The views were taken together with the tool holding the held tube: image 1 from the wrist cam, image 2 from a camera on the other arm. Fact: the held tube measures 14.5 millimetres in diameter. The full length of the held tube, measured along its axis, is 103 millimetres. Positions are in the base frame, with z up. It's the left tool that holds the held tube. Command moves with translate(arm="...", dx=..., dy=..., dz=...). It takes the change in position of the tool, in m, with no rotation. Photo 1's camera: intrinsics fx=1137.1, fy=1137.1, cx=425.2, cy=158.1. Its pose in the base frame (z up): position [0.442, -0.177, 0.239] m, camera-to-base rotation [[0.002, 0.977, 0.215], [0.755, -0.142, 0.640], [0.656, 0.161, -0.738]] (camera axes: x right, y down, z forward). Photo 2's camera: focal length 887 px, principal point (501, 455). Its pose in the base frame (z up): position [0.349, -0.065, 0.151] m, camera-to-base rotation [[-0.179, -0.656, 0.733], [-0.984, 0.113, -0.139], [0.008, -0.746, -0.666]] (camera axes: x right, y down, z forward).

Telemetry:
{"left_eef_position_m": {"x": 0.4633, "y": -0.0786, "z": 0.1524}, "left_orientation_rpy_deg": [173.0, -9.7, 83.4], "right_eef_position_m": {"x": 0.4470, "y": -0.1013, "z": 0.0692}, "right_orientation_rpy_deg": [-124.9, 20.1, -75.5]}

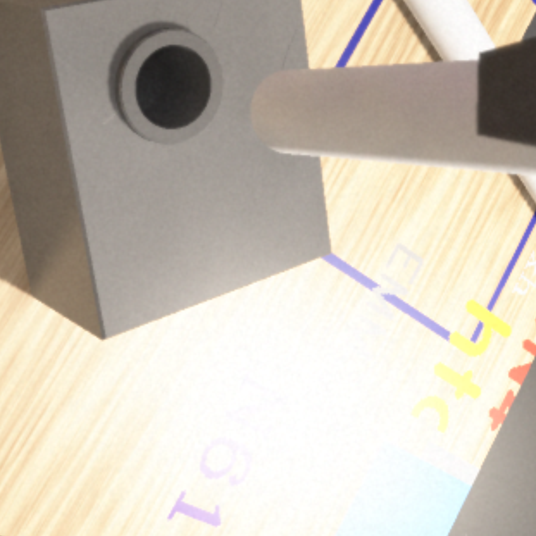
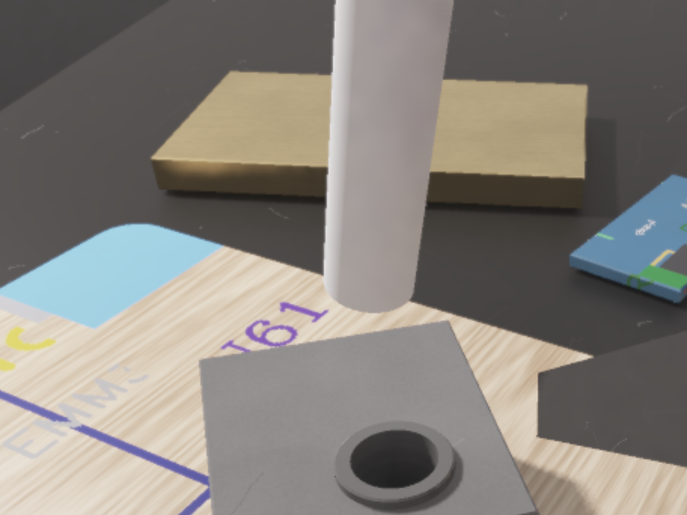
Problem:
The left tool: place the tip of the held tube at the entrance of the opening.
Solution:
translate(arm="left", dx=0.0000, dy=-0.0014, dz=-0.0380)
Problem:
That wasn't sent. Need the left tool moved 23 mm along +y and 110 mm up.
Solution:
translate(arm="left", dx=0.0000, dy=0.0230, dz=0.1100)
